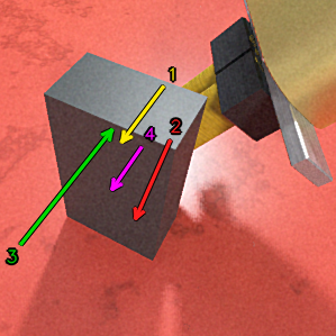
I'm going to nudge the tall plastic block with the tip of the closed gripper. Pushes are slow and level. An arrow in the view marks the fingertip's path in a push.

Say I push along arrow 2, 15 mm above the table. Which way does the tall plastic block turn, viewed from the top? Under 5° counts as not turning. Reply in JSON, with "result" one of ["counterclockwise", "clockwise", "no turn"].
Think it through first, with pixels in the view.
The push goes from (170, 140) to (135, 218).
In the view, it goes mostly down.
The center of mass is at (123, 168). Projected to the push's height, it's at (122, 202).
The push's line passes right of the center of mass.
Pushing down, right of the center of mass, turns it clockwise.
Answer: {"result": "clockwise"}
